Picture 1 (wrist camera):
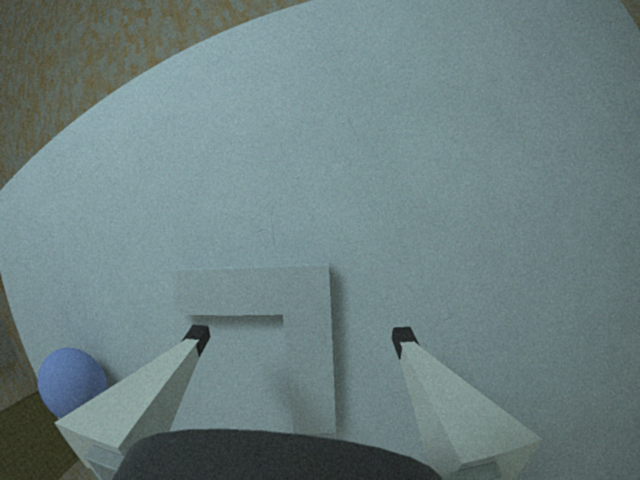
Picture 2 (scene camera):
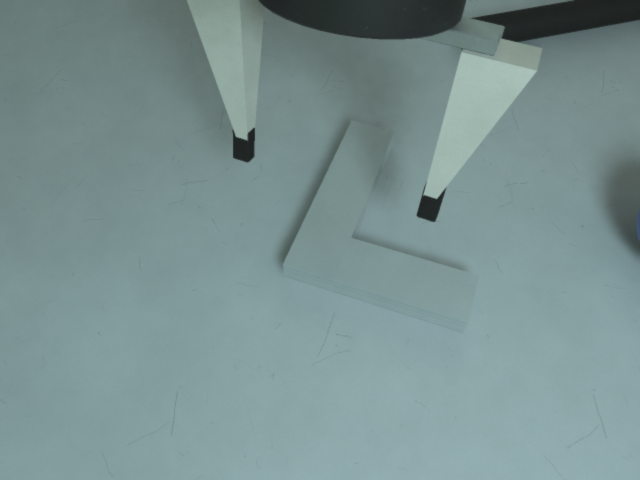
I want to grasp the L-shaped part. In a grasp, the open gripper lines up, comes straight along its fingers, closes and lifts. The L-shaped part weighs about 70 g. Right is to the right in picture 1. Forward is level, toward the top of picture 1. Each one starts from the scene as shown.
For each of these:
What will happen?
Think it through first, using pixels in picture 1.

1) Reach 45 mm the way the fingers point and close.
Open fingertips: (232, 294) and (376, 294)
Their height above the table: 10 mm
Way in: a finger hits the L-shaped part at (218, 301).
Answer: A finger hits the L-shaped part on the way in.

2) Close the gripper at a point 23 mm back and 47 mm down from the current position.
Open fingertips: (235, 342) and (373, 343)
Their height above the table: 7 mm
Way in: clear.
The fingers overlap it by 8 mm from their tips.
Width at the pads: 30 mm
Once gripped, the pads press on it head-on.
Weight: about 70 g
Center of mass: (278, 332)
The pads can hold that.
Answer: It's held firmly, and lifts cleanly.

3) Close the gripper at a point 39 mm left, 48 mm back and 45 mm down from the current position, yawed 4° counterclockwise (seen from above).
Open fingertips: (187, 375) and (314, 376)
Their height above the table: 9 mm
Way in: a finger hits the L-shaped part at (317, 384).
Answer: A finger hits the L-shaped part on the way in.

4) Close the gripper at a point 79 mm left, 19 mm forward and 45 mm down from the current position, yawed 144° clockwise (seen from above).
Open fingertips: (143, 314) and (237, 239)
Their height above the table: 8 mm
Way in: clear.
The fingers overlap it by 6 mm from their tips.
They meet a corner or a slope.
That's too steep for friction to hold.
Answer: It slips out as the fingers close.

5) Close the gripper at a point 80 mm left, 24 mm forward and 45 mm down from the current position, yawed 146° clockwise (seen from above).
Open fingertips: (141, 307) and (237, 234)
Their height above the table: 8 mm
Way in: clear.
The fingers overlap it by 6 mm from their tips.
They meet a corner or a slope.
That's too steep for friction to hold.
Answer: It slips out as the fingers close.

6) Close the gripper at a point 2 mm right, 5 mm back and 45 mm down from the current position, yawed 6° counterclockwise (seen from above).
Open fingertips: (238, 326) and (379, 312)
Their height above the table: 9 mm
Way in: clear.
The fingers overlap it by 5 mm from their tips.
Width at the pads: 29 mm
Once gripped, the pads press on it head-on.
Weight: about 70 g
Center of mass: (278, 332)
The pads can hold that.
Answer: It's held firmly, and lifts cleanly.

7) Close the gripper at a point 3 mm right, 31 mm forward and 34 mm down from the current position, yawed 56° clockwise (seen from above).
Open fingertips: (264, 201) and (351, 327)
Their height above the table: 19 mm
Way in: clear.
Between the pads: nothing. They close 5 mm short of it.
Answer: The fingers miss it, and close on air.

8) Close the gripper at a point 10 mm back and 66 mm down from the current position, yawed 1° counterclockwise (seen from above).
Open fingertips: (242, 318) and (370, 316)
Their height above the table: -12 mm
Way in: a finger hits the table at (227, 332).
Answer: A finger hits the table on the way in.
